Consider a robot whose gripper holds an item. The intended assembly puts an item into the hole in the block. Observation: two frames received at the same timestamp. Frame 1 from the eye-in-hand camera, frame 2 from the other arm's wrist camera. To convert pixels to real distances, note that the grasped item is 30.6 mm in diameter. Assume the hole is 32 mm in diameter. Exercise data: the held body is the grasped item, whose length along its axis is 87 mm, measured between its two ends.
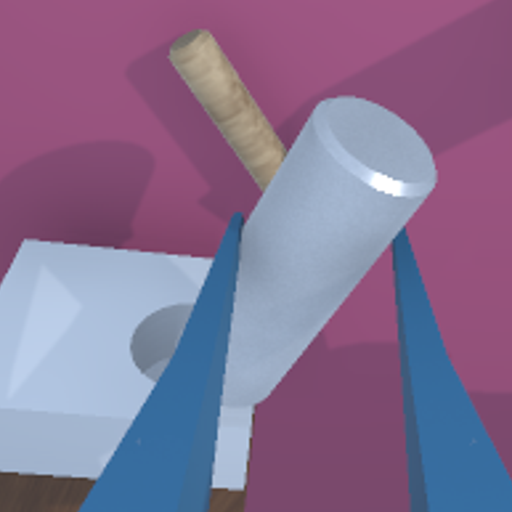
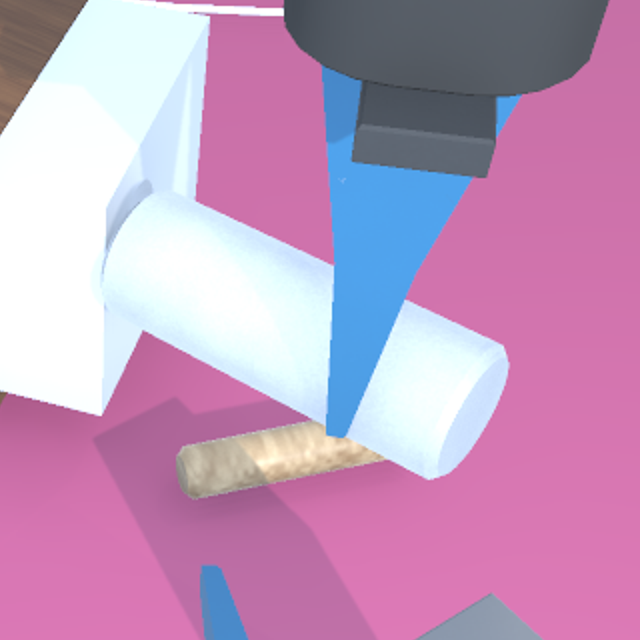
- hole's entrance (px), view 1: (186, 343)
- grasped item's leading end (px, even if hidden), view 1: (225, 362)
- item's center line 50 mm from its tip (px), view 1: (304, 249)
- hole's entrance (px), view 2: (133, 246)
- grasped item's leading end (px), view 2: (137, 250)
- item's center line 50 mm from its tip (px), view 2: (321, 341)
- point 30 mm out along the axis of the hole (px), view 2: (254, 273)
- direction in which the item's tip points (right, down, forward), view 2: [-0.76, -0.49, 0.42]
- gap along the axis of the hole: 5 mm
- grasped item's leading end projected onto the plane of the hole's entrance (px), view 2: (117, 246)
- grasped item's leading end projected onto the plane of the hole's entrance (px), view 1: (224, 373)

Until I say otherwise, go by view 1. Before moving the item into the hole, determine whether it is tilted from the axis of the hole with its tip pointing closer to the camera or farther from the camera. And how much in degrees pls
farther, 3.6 degrees

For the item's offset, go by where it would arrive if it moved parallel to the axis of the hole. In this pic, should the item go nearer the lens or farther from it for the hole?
Farther

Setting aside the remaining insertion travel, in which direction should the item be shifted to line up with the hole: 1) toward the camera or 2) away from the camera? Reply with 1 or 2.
2

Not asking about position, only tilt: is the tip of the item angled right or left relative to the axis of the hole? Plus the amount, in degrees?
left, 19.8 degrees
